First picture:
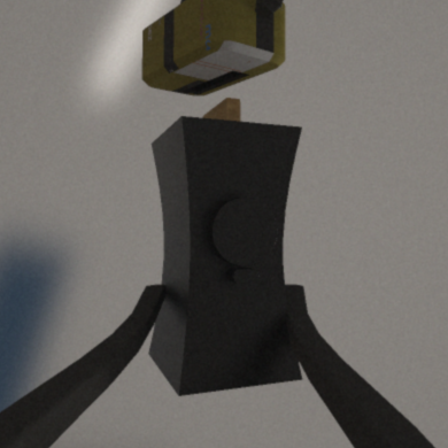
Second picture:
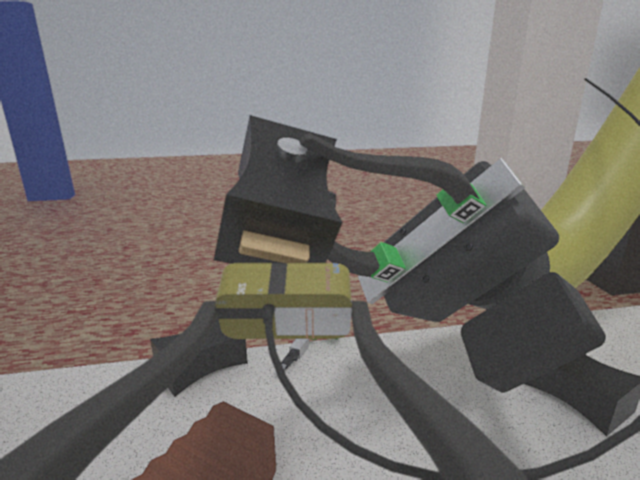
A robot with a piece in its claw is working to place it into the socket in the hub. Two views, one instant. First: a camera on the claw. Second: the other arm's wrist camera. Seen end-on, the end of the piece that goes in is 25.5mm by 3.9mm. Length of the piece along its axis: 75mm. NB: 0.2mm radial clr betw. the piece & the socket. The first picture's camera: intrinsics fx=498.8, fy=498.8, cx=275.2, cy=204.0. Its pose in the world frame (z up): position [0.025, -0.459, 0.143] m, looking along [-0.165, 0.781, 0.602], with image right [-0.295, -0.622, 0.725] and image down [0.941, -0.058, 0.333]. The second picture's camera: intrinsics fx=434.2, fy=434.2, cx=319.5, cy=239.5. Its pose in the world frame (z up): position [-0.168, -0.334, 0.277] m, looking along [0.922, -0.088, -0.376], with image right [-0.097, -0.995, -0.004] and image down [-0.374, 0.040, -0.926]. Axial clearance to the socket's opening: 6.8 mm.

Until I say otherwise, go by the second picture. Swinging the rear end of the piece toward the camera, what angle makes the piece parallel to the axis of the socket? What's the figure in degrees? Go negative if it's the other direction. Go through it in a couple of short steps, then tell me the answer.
Tip at (273, 256)
50 mm back along its center line: (282, 183)
If it were straight, that would be at (282, 183)
The difference has a component of 0.0 px away from the camera
At about 1.85 px/mm, that's 0.0 / 1.85 = 0.0 mm
Its rear end leans asin(0.0 / 50) = 0° that way
So: 0
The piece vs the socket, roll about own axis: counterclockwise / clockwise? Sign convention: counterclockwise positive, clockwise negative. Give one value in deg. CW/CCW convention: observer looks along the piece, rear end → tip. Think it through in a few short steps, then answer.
Across its tip, its midline runs from (241, 249) to (305, 263)
Matched to the socket, that would run from (241, 256) to (306, 256)
So it's rolled about 17° counterclockwise
So: 17
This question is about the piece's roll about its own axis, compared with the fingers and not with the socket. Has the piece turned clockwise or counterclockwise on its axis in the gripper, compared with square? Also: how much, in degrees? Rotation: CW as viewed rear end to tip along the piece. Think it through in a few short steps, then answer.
Across its tip, its midline runs from (241, 249) to (305, 263)
Square in the fingers, that would run from (246, 240) to (300, 271)
So it's rolled about 22° clockwise
So: clockwise, 22°
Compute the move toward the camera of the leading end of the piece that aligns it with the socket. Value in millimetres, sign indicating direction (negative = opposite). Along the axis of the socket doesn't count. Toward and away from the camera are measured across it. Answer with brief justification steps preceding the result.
The second picture: tip at (273, 256), socket at (273, 274)
The first picture: tip at (220, 107), socket at (214, 83)
Let g be the gap along the axis, d the offset away from the second picture's camera, and s the offset to the right in the second picture
s ≈ -0.5 mm
In the second picture it looks 6.3 mm out along the axis: 0.7 g - 0.71 d = 6.3
In the first picture it looks 1.8 mm across the axis (right is positive): -0.91 d + 0.41 s = 1.8
Solving: g = 6.8 mm, d = -2.2 mm
So: -2.2
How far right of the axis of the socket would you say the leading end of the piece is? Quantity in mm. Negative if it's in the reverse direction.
-0.5
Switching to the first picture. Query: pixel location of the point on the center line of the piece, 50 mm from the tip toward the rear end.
(219, 277)
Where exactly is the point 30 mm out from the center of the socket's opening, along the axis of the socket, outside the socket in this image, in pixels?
(213, 185)
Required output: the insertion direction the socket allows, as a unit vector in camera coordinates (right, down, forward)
[0.00, -1.00, 0.05]
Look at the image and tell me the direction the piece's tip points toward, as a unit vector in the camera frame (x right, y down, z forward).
[0.00, -1.00, 0.05]
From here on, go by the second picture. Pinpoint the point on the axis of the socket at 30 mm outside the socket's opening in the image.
(279, 223)
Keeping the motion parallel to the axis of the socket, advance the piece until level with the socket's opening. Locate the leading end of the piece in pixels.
(272, 269)
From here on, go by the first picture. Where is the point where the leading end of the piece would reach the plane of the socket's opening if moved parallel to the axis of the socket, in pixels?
(220, 85)
